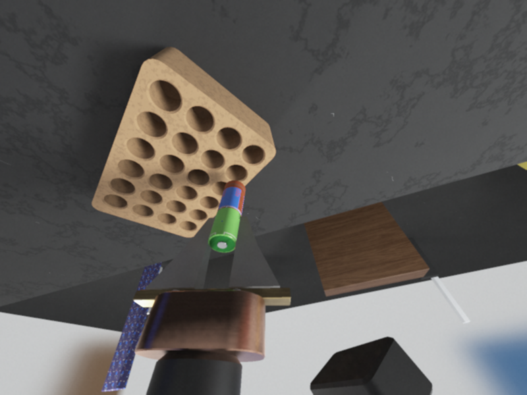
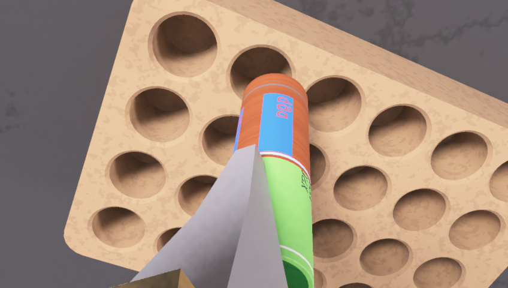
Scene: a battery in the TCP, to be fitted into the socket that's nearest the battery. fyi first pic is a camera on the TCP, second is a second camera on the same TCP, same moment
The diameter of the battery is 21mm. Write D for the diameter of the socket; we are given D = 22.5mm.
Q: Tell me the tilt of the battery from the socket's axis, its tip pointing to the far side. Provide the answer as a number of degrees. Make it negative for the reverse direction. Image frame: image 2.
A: -8

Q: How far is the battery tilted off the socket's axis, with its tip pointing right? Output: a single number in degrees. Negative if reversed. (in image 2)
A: 6

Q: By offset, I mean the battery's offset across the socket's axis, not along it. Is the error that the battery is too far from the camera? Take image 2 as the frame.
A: Yes

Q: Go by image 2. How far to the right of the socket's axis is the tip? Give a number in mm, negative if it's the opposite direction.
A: 3.8

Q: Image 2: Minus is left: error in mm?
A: 3.8 mm
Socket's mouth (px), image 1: [236, 173]
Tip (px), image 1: [235, 188]
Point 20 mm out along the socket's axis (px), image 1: [236, 186]
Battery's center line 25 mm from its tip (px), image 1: [231, 204]
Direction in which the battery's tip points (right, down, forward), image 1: [0.02, -0.62, 0.79]
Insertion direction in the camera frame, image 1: [-0.10, -0.71, 0.69]
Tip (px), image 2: [275, 101]
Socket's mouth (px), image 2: [261, 78]
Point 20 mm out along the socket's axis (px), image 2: [263, 101]
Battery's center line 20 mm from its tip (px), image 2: [272, 138]
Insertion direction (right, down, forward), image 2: [-0.02, -0.49, 0.87]
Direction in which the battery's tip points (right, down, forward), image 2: [0.07, -0.61, 0.79]
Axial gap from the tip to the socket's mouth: 19.4 mm
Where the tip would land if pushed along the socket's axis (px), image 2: [271, 79]
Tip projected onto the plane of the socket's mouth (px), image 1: [235, 176]
